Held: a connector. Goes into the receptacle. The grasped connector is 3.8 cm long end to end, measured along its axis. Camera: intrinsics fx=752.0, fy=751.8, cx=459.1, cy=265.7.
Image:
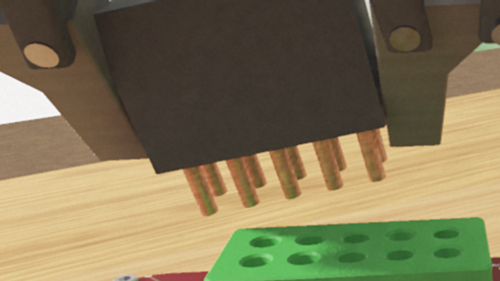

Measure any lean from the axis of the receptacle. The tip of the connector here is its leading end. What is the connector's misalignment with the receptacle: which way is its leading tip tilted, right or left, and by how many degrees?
Right, 10 degrees
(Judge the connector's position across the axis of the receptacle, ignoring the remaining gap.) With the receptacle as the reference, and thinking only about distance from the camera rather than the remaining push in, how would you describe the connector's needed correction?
Closer to the camera
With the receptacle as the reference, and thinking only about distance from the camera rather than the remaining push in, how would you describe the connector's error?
Further from the camera than the target
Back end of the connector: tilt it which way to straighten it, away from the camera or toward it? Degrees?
Away from the camera, 5°
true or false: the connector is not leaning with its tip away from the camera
false
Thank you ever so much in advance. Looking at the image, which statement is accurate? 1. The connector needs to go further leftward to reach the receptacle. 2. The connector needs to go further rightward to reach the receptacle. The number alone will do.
2
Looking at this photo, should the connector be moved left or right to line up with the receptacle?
It should be moved right.
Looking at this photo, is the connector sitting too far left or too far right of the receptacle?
It's sitting too far left.
